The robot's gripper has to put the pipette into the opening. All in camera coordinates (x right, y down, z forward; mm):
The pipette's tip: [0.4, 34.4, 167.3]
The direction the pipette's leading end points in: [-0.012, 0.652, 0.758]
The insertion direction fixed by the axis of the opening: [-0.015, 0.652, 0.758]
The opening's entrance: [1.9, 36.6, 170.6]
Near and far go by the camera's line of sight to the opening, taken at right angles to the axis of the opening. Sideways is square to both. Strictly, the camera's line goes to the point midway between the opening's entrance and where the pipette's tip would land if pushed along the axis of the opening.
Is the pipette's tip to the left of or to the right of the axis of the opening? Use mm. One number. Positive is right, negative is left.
-1.6
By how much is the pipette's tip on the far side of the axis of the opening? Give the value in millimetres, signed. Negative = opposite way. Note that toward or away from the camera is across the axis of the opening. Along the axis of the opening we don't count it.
-0.5
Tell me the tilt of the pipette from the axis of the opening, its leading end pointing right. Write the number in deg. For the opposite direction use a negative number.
0
